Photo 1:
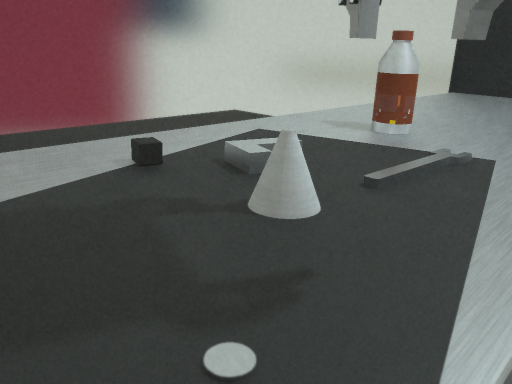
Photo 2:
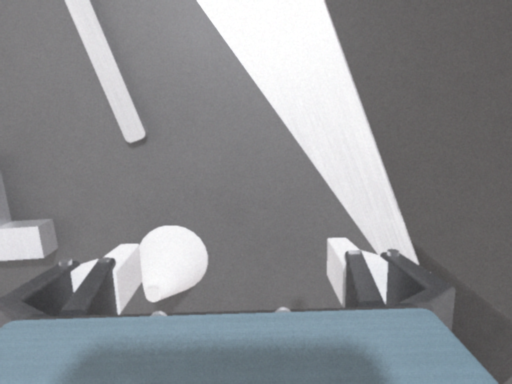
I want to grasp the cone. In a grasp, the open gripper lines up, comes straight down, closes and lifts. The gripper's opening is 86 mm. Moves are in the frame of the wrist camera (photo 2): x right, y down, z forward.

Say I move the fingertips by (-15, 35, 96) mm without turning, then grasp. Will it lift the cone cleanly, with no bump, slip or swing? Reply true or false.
false

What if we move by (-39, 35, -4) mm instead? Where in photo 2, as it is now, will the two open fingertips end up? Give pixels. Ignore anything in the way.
(51, 342) and (243, 336)

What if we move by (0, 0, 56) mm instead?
(169, 245) and (309, 241)

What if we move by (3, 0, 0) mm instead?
(147, 262) and (333, 257)

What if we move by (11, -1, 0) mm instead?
(164, 261) and (350, 255)
